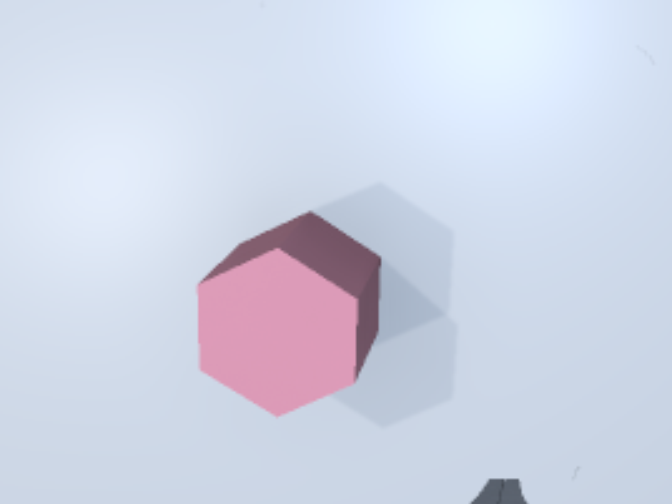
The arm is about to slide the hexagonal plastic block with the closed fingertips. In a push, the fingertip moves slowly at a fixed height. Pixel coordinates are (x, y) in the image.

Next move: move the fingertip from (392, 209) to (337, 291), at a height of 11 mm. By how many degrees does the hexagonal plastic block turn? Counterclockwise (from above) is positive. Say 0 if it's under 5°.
-36

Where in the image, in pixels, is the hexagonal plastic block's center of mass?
(294, 310)
